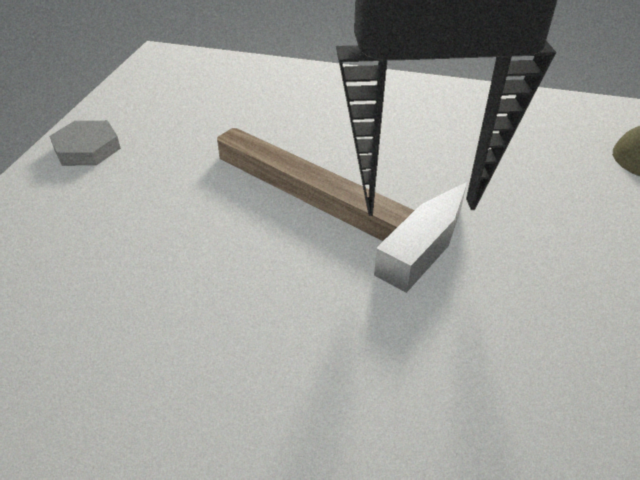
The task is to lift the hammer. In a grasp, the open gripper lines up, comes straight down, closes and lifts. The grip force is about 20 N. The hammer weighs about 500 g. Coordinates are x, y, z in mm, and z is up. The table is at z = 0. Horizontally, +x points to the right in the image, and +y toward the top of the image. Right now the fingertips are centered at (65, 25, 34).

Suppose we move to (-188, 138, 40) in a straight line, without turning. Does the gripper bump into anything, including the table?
No.
